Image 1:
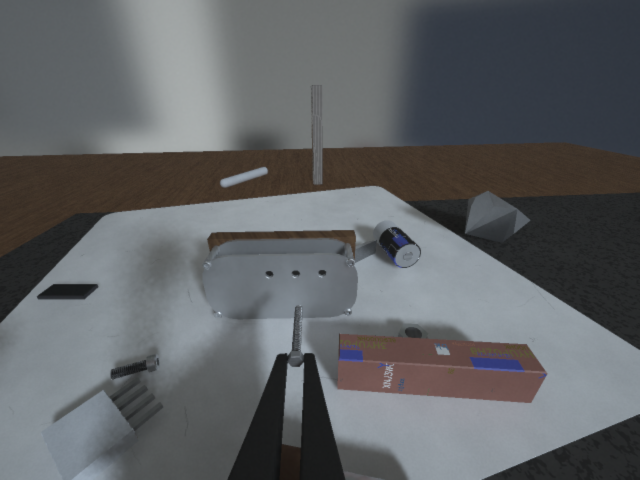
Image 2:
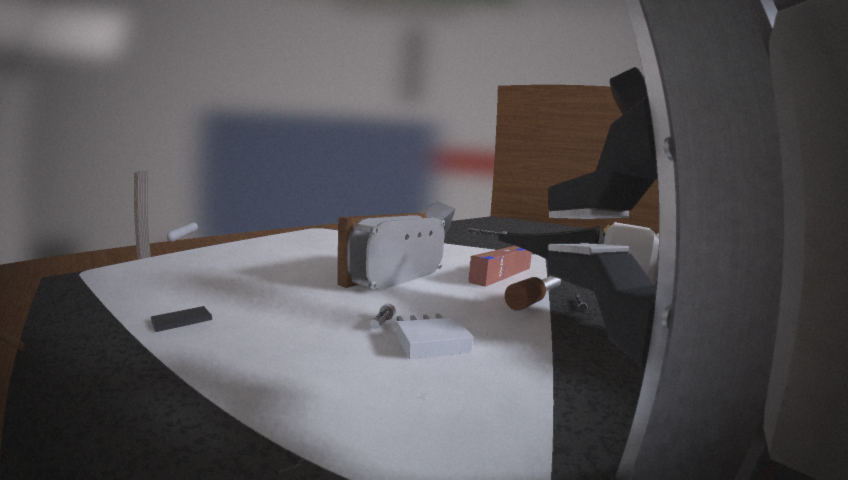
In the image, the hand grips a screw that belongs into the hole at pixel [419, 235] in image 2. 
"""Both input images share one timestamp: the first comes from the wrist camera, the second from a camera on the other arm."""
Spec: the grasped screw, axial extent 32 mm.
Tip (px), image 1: (298, 307)
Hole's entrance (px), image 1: (295, 274)
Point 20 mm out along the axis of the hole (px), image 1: (293, 293)
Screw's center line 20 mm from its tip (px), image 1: (296, 339)
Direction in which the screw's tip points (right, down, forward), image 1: [-0.02, -0.47, 0.88]
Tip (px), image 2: (468, 230)
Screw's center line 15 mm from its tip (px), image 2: (485, 232)
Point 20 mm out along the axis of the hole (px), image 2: (439, 238)
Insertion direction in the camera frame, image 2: [-0.82, -0.14, 0.56]
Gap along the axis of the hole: 43.1 mm
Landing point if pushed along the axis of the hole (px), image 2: (423, 223)
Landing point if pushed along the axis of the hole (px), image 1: (301, 261)

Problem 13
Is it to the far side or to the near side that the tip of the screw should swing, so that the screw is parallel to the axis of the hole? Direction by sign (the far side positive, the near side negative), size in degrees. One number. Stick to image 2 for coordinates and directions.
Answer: 0

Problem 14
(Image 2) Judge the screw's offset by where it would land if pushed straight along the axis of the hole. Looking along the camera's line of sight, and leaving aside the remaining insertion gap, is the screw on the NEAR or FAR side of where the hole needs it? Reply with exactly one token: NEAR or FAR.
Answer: FAR

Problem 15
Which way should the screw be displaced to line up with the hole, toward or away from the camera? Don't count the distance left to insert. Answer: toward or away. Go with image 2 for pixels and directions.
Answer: toward
